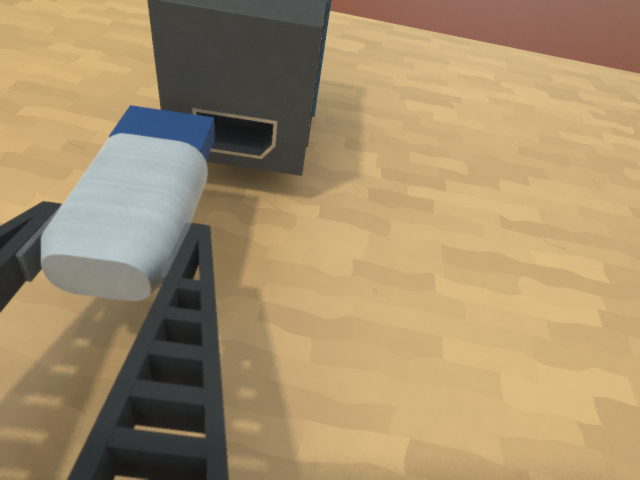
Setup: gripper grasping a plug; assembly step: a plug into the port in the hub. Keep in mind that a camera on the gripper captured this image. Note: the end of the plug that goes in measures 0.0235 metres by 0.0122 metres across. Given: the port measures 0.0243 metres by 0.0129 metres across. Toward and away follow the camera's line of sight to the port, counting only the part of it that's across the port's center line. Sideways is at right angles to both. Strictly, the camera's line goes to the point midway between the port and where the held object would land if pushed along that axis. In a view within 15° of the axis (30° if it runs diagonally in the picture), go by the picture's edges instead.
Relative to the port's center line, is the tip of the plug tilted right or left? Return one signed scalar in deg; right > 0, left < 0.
-0.9
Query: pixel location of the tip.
(174, 129)
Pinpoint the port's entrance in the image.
(234, 135)
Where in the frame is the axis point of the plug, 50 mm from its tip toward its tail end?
(110, 254)
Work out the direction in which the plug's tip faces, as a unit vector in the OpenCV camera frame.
[0.05, -0.71, 0.70]
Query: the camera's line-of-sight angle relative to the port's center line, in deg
34.3°
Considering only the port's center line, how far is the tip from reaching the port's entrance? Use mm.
11.5 mm
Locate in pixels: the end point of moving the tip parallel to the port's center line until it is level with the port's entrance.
(185, 110)
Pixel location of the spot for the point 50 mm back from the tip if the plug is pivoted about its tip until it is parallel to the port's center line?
(106, 252)
